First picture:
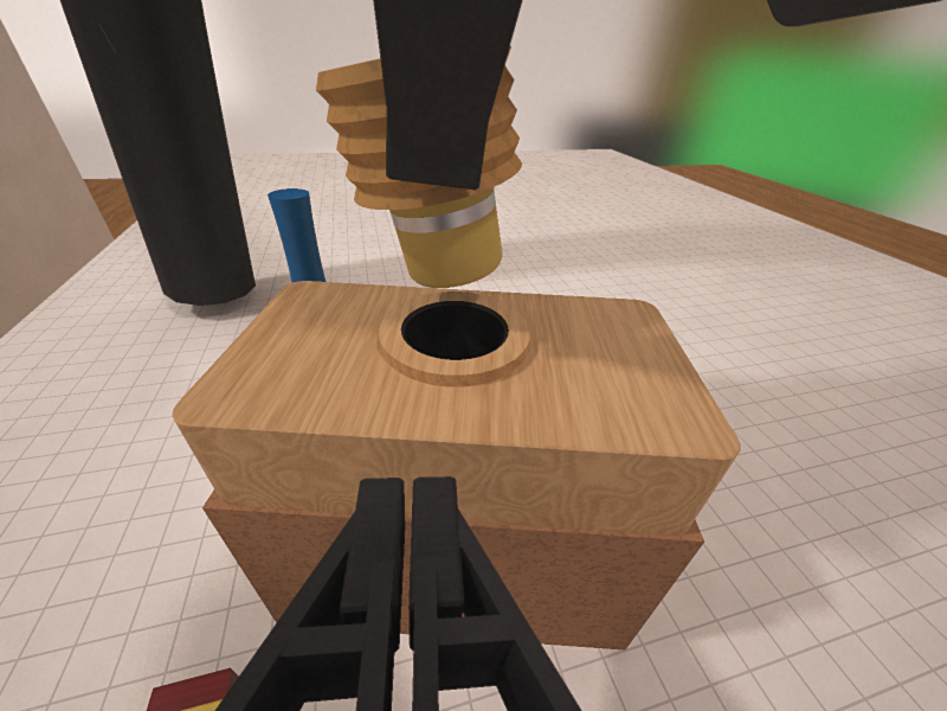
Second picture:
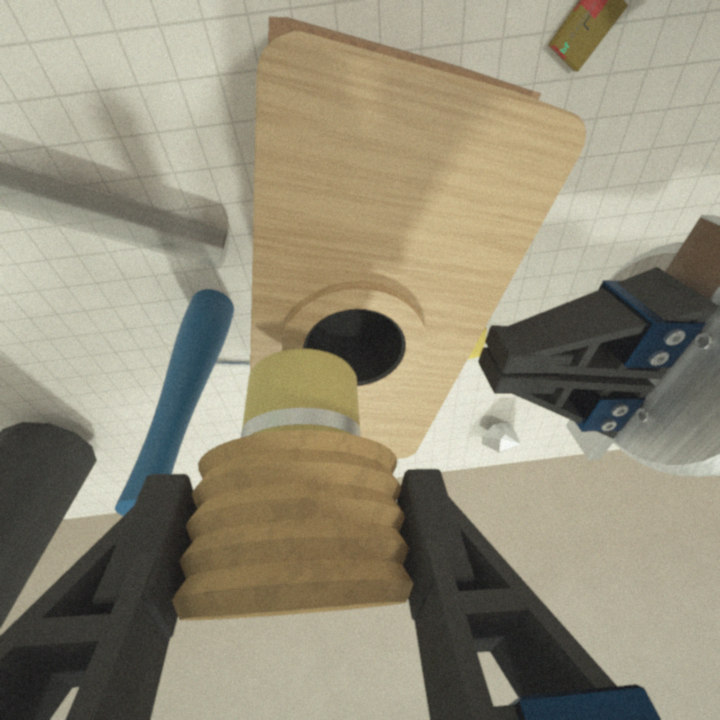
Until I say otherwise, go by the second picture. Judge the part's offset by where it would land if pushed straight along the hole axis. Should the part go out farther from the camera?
Yes
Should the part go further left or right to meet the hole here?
right
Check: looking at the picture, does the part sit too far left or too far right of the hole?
Too far left
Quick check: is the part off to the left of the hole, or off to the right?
It's off to the left.
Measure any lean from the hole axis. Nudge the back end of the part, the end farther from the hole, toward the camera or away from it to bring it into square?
Toward the camera
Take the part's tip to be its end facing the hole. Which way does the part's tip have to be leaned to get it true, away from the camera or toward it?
Away
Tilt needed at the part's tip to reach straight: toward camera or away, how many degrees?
Away, 12°
